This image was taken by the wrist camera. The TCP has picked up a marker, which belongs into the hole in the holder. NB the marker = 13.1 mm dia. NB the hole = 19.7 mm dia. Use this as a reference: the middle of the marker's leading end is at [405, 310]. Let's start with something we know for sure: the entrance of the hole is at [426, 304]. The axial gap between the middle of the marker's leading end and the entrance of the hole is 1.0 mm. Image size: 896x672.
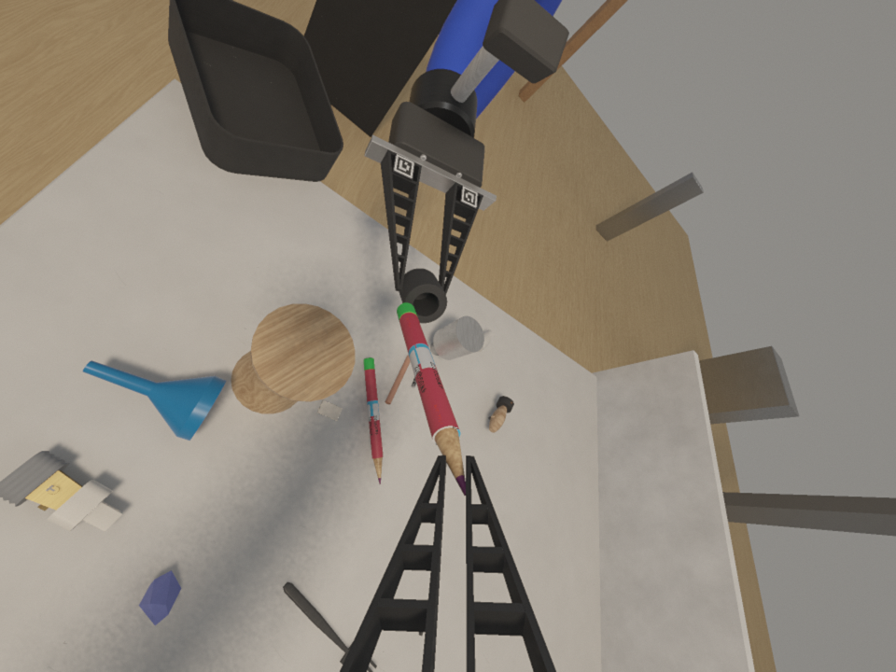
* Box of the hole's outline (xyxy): [412, 292, 439, 316]
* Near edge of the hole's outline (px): [422, 293]
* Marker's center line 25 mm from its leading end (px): [411, 328]
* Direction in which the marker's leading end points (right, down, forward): [-0.25, -0.54, 0.80]
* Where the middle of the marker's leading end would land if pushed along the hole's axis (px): [405, 309]
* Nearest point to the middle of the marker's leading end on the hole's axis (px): [426, 305]
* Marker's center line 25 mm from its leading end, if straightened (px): [411, 328]
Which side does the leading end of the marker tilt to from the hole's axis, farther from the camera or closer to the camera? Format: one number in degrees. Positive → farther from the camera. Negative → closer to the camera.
0
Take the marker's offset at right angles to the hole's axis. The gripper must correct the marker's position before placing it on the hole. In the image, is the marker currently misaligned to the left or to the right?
To the left
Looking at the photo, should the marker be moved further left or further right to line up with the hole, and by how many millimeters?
Further right, 15.6 mm
